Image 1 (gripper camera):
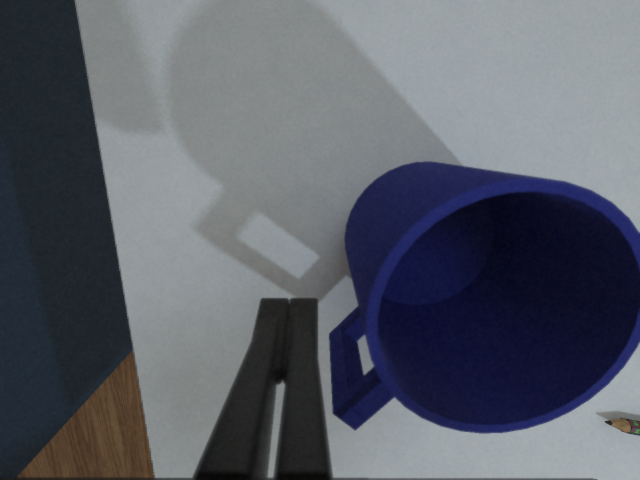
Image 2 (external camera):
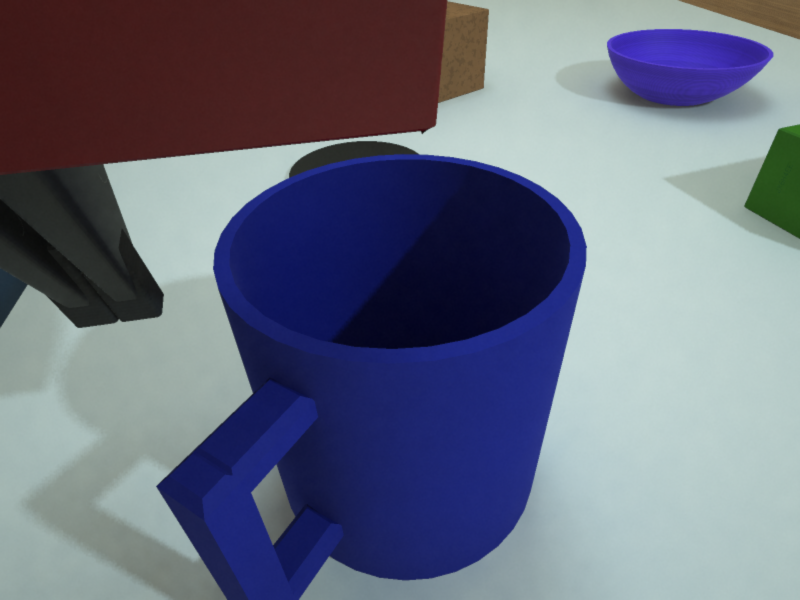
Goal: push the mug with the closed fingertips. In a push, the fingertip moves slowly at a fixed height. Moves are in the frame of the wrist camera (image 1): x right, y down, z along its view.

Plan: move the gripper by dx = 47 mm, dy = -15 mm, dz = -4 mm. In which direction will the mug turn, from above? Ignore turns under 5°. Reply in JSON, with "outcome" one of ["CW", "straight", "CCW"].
{"outcome": "CW"}

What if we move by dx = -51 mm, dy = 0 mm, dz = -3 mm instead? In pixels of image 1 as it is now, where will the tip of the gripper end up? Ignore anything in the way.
[131, 307]

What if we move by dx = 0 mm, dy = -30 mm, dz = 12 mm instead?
[292, 217]

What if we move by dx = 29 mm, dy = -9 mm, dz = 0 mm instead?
[375, 278]

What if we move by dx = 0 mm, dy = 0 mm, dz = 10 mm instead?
[292, 299]

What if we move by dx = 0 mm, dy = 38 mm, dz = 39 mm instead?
[297, 370]

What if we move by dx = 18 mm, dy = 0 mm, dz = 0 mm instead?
[343, 305]

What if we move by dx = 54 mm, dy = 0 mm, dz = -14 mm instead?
[470, 314]

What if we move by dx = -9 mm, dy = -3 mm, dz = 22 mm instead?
[271, 287]
